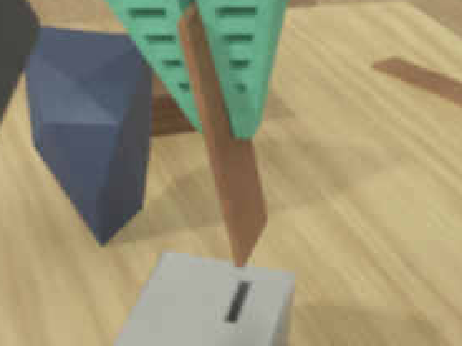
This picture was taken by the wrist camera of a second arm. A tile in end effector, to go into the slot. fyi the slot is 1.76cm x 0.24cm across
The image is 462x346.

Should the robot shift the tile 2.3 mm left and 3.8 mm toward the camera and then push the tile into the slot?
Not yet. Swing the tile's back end 13° right and 8° away from the camera, pivoting on its tip. Twist it 8° counterclockwise, as seen from its back end. Then make that move, and slide it straight in.
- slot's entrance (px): (238, 299)
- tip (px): (252, 243)
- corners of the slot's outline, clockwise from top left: (241, 278), (251, 279), (235, 321), (224, 319)
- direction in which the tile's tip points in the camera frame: [0.19, 0.69, 0.70]
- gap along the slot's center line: 13.1 mm
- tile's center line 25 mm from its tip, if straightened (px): (260, 143)
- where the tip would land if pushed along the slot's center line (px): (248, 290)
